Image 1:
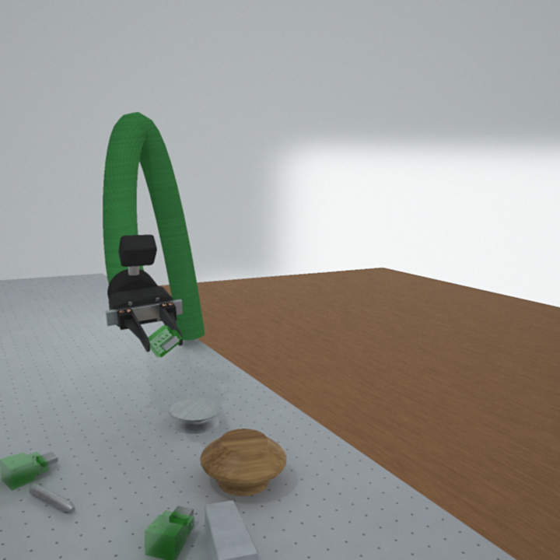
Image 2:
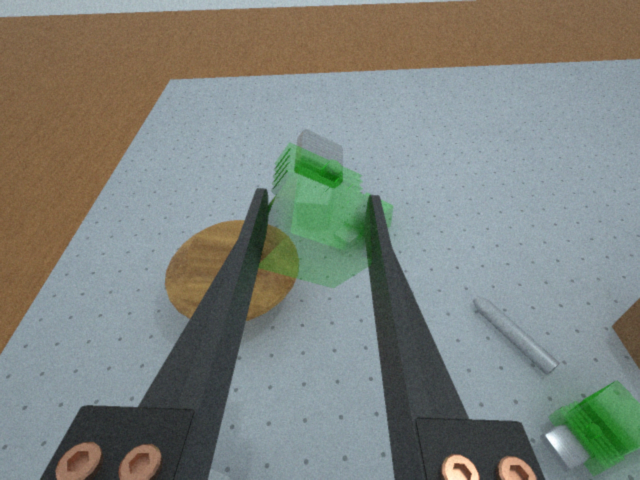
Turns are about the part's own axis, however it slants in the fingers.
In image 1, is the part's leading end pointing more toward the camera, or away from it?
toward
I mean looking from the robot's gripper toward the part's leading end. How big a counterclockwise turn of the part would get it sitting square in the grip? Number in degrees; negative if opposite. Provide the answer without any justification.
+28
